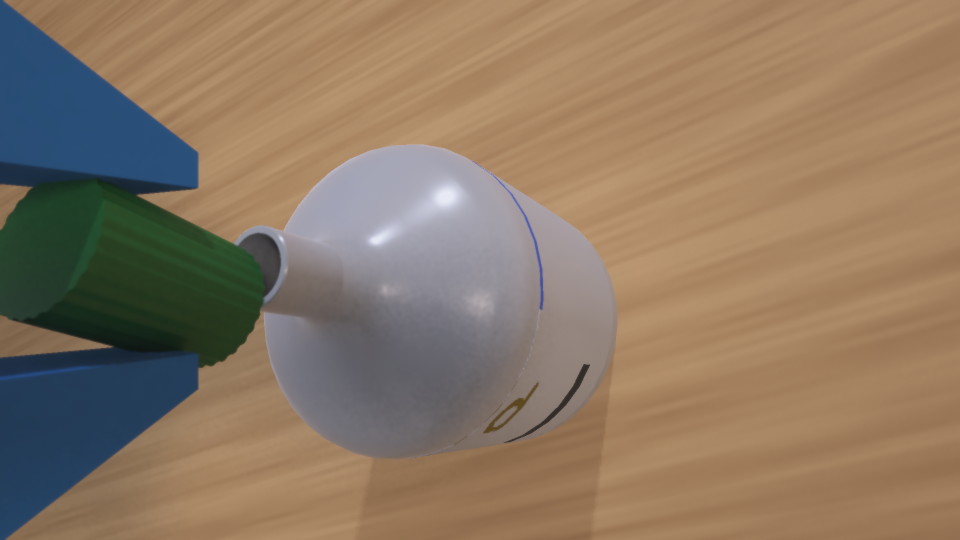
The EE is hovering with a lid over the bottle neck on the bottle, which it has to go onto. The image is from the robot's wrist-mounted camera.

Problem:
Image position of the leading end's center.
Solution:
x=213, y=305

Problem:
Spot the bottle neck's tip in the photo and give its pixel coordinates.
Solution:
x=254, y=267

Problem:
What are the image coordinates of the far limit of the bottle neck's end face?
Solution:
x=224, y=262

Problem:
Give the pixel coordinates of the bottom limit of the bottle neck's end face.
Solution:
x=245, y=309

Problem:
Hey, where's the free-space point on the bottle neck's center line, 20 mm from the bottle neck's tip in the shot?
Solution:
x=127, y=239

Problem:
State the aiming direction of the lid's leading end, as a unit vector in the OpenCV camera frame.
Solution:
[0.39, 0.32, 0.86]

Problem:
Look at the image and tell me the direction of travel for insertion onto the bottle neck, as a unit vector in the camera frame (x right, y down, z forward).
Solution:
[0.45, 0.16, 0.88]

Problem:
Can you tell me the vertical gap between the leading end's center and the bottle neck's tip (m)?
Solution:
0.0032 m

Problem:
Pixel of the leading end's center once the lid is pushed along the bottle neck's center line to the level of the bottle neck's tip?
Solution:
x=231, y=307

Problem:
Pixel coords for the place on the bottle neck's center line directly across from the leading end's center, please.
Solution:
x=236, y=263

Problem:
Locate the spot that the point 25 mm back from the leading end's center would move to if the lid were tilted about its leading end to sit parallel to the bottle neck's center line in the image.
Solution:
x=29, y=279

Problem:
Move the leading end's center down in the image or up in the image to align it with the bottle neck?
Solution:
Up

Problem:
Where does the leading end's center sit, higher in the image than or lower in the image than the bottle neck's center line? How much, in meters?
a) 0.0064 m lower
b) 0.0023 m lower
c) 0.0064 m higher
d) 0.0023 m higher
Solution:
a

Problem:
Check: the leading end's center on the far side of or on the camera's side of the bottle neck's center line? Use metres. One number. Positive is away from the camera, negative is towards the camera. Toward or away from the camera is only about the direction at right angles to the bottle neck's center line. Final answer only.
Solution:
0.0029

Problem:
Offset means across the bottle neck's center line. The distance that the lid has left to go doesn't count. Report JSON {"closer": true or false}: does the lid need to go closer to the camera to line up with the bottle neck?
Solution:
{"closer": true}

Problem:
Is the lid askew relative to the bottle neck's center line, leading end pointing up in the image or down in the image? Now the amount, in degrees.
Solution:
Down, 10°

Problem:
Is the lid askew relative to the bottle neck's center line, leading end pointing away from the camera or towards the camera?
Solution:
Away

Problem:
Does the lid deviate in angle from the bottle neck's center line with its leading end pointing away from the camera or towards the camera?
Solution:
Away
